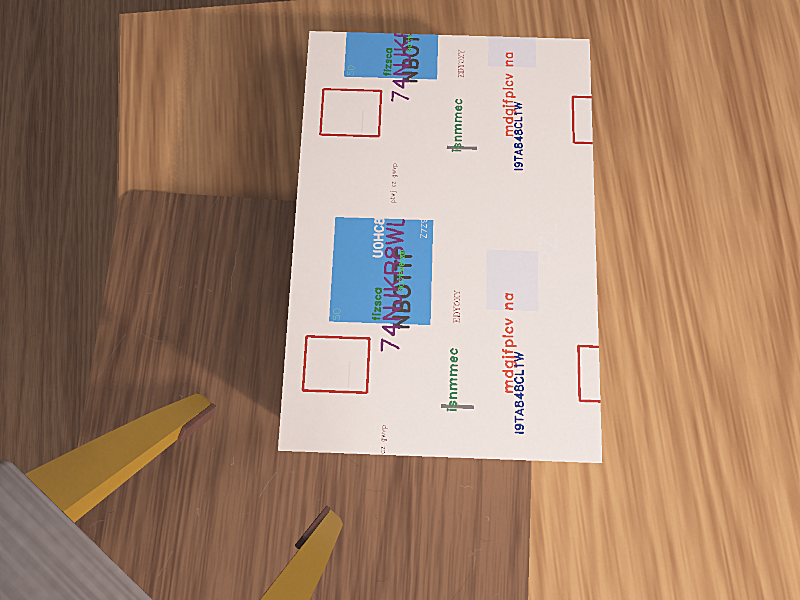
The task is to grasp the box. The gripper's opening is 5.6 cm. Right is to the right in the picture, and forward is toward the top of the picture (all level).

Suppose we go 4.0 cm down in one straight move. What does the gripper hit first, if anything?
Nothing
